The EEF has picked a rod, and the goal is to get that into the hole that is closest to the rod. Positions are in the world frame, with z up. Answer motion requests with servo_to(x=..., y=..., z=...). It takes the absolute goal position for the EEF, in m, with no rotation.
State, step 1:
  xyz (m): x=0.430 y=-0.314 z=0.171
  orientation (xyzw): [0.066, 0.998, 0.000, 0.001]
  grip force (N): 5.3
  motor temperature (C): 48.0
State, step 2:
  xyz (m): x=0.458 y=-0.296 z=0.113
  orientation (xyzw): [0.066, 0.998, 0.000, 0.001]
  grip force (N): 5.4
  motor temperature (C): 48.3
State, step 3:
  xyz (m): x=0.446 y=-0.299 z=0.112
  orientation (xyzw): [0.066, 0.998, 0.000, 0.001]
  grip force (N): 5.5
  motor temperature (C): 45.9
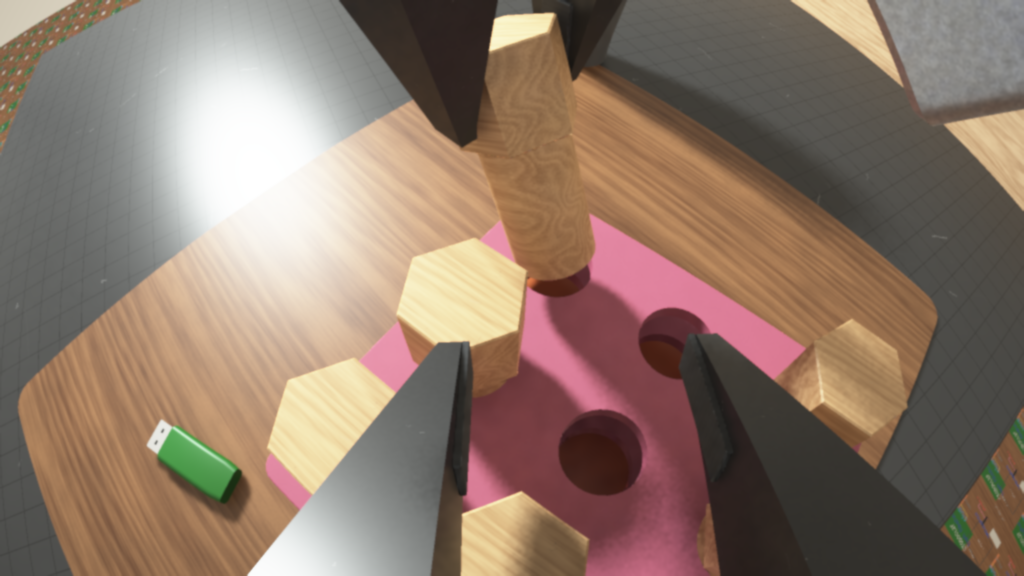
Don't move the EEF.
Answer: servo_to(x=0.446, y=-0.299, z=0.112)
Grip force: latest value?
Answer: 5.5 N
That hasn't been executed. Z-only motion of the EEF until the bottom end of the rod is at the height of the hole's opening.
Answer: servo_to(x=0.446, y=-0.299, z=0.099)
